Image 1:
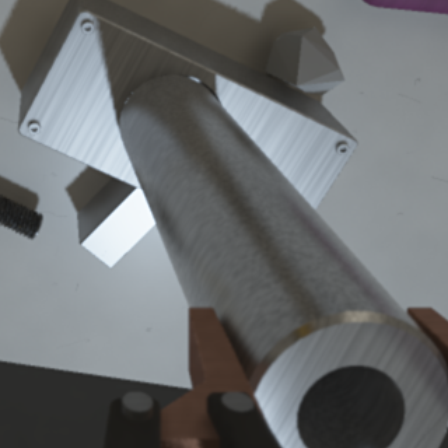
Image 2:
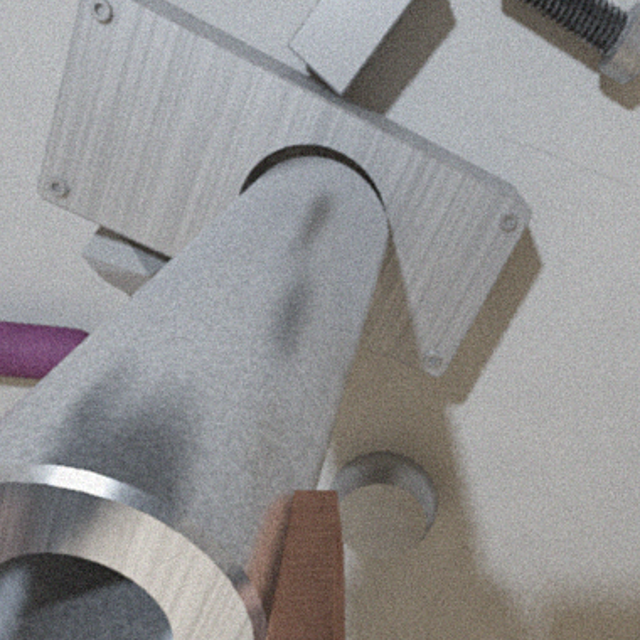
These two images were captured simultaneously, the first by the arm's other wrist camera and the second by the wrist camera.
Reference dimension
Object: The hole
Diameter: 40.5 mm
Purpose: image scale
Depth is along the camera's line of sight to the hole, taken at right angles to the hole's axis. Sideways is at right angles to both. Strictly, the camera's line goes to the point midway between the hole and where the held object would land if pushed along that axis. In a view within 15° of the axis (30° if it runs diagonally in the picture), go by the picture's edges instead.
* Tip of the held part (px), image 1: x=170, y=124
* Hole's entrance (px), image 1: x=172, y=124
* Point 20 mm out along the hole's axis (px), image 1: x=182, y=150
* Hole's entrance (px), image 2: x=311, y=224
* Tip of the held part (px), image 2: x=315, y=232
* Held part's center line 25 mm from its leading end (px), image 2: x=296, y=264
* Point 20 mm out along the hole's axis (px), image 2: x=300, y=242
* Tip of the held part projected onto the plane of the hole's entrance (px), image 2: x=317, y=230
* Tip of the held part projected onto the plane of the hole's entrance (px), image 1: x=168, y=120
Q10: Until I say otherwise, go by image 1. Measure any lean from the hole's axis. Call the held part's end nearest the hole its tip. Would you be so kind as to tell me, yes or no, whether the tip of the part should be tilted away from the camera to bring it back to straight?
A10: No
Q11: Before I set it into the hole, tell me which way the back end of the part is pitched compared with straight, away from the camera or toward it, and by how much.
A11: Toward the camera by 3°
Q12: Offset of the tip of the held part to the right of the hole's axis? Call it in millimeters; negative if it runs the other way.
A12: -0.7
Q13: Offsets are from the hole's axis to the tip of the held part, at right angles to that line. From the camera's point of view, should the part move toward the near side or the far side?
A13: Toward the far side.
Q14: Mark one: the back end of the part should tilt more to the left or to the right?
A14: left
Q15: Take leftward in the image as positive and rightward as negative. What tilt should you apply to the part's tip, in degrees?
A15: -4°
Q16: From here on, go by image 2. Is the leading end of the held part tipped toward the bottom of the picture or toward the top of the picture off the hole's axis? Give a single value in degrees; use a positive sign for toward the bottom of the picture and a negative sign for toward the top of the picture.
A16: -4
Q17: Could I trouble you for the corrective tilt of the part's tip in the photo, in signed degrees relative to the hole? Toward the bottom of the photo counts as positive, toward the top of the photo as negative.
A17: +4°
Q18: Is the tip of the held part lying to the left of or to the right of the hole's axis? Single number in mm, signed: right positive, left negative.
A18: 1.4
